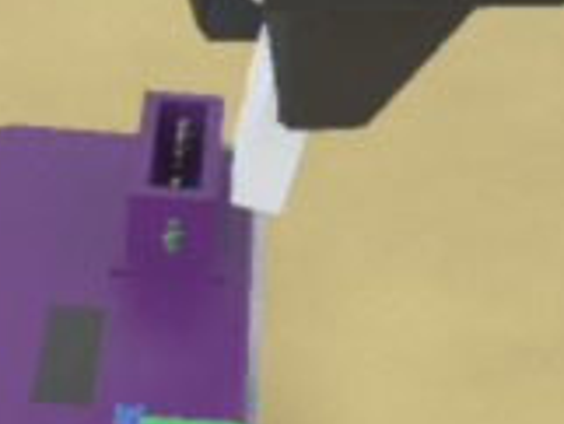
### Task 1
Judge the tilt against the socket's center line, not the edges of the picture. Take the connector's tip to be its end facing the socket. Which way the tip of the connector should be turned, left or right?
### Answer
It should be turned to the right.
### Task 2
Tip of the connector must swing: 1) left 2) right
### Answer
2
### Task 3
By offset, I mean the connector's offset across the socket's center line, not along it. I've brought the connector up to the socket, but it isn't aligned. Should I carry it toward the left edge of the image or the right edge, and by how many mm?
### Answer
The left edge, 11.2 mm
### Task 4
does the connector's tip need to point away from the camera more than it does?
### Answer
yes
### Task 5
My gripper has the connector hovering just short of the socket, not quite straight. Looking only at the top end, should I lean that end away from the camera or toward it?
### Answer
Toward the camera.
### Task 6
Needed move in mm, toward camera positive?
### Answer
-10.2 mm
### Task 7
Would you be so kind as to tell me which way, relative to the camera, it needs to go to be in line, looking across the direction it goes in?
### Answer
Away from the camera
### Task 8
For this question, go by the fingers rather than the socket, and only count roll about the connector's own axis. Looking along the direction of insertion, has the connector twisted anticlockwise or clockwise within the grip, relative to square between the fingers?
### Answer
clockwise
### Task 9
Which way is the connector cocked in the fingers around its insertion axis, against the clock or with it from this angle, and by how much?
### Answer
With the clock, 24°
